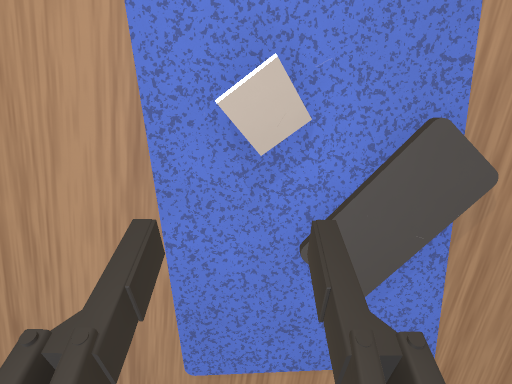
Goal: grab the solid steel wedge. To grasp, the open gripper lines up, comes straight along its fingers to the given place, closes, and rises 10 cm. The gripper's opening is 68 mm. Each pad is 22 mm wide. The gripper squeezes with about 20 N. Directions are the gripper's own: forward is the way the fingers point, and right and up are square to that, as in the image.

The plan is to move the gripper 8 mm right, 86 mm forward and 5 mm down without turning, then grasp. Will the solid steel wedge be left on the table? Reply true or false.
true

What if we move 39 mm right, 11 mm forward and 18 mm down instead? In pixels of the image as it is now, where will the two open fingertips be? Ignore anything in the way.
(248, 246) and (378, 246)

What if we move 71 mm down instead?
(183, 321) and (296, 322)

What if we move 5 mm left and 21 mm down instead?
(159, 266) and (295, 267)
